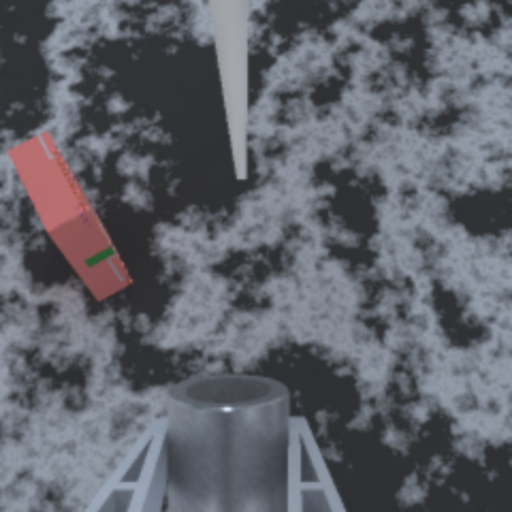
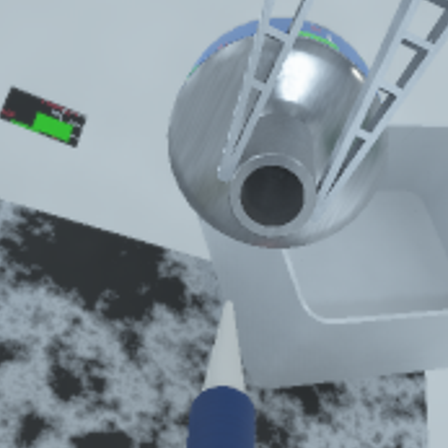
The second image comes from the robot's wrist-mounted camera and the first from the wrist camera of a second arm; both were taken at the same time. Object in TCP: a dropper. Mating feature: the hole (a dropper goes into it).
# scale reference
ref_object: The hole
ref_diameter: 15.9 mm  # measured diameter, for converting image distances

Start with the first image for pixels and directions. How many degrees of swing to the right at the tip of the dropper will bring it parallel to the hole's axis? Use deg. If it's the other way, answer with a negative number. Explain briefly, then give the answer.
Tip at [241, 179]
30 mm back along its center line: [230, 26]
If it were straight, that would be at [240, 24]
The difference has a component of 10.0 px to the left
At about 5.14 px/mm, that's 10.0 / 5.14 = 1.9 mm
Its back end leans asin(1.9 / 30) = 4° that way, so its tip points to the right
So: -4
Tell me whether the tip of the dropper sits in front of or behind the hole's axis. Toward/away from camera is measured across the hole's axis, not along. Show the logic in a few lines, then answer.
The first image: tip at [241, 179], hole at [228, 389]
The second image: tip at [228, 304], hole at [272, 196]
Let g be the gap along the axis, d the offset away from the first image's camera, and s the offset to the right in the first image
s ≈ 2.9 mm
In the first image it looks 39.7 mm out along the axis: 0.96 g + 0.27 d = 39.7
In the second image it looks 24.4 mm out along the axis: 0.3 g + 0.92 d - 0.26 s = 24.4
Solving: g = 37.1 mm, d = 15.3 mm
So: Behind
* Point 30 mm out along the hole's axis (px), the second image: [268, 236]
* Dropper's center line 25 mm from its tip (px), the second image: [225, 362]
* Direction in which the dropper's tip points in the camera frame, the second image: [-0.04, -0.36, 0.93]
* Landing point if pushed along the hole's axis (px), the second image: [238, 246]
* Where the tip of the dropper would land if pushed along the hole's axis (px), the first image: [243, 367]
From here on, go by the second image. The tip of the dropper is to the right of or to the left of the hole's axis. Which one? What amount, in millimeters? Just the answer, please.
6.4 mm left
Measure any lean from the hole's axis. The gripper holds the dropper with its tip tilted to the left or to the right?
The tip is tilted to the left.
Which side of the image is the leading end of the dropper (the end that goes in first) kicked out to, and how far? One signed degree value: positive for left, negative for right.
3°
